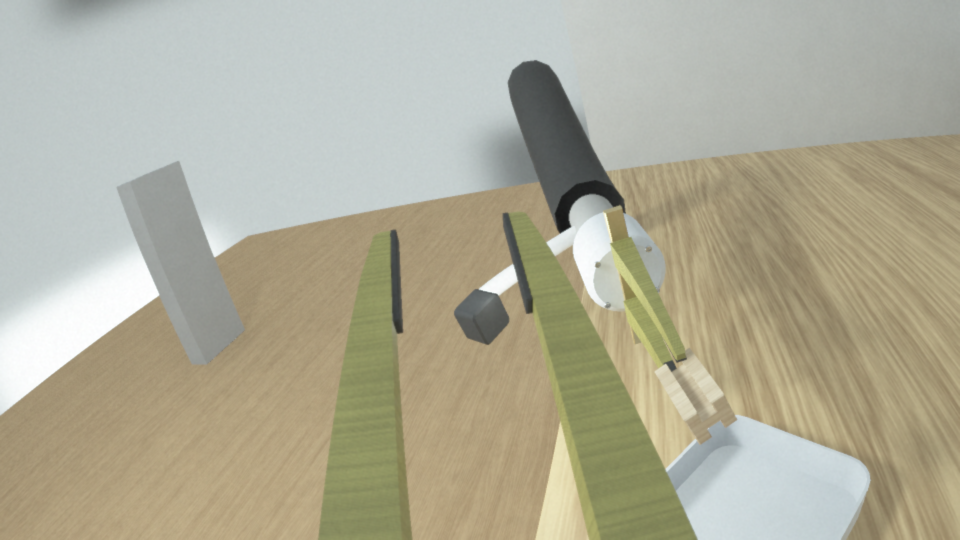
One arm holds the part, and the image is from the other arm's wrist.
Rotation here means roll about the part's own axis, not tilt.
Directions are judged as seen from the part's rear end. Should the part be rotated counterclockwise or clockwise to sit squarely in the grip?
counterclockwise

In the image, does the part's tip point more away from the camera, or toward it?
toward

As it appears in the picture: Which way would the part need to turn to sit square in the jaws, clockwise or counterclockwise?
clockwise

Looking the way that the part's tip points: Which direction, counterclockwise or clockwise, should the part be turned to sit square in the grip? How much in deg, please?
18° counterclockwise

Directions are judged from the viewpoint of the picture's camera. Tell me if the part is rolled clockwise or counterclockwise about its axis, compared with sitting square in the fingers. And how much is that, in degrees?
18° counterclockwise
